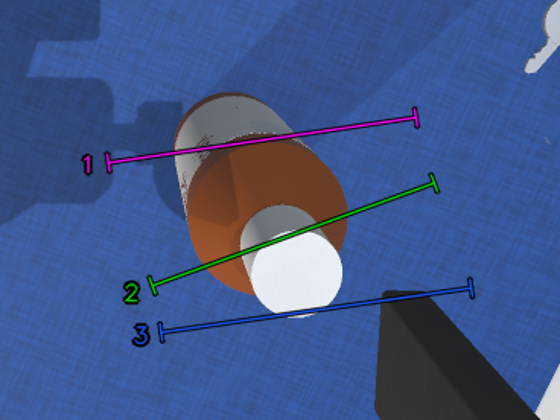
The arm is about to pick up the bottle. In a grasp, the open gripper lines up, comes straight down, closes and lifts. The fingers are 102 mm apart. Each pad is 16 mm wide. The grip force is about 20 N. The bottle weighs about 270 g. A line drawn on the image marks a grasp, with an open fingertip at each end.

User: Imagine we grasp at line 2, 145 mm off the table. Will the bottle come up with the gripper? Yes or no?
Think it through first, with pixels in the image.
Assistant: Open fingertips: (152, 285) and (434, 183)
Way in: clear.
The fingers overlap it by 27 mm from their tips.
Width at the pads: 28 mm
Once gripped, the pads press on it head-on.
Weight: about 270 g
Center of mass: (249, 184), 1 mm horizontally from the middle of where it's gripped
The pads can hold that.
Answer: Yes
